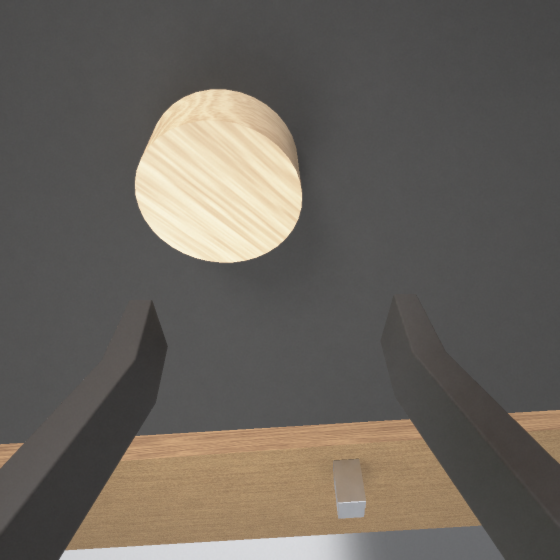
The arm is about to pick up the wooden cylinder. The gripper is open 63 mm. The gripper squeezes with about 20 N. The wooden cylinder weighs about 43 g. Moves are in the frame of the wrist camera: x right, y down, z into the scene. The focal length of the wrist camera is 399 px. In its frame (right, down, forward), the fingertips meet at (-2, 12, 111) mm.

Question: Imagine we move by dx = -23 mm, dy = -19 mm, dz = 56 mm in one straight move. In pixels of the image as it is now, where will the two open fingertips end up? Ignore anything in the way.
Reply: (144, 263) and (295, 260)

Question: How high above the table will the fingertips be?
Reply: 24 mm

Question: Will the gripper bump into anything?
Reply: No.
